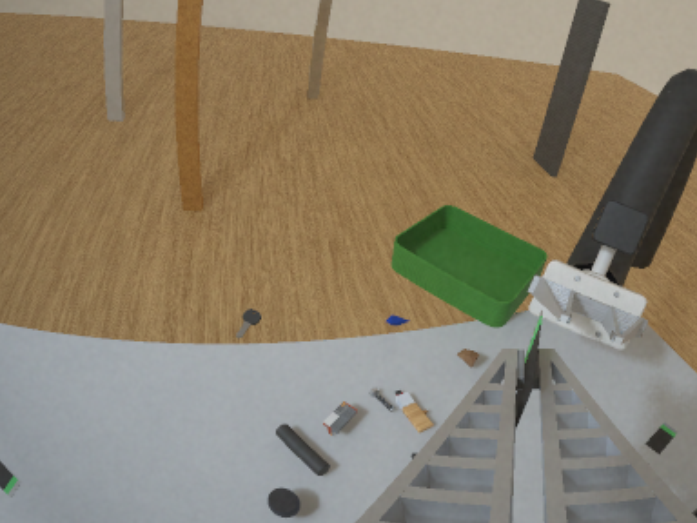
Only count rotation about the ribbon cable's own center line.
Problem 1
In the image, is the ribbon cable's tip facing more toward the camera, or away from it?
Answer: away

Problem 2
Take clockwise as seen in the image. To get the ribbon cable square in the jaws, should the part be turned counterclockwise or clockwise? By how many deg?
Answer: 17° counterclockwise
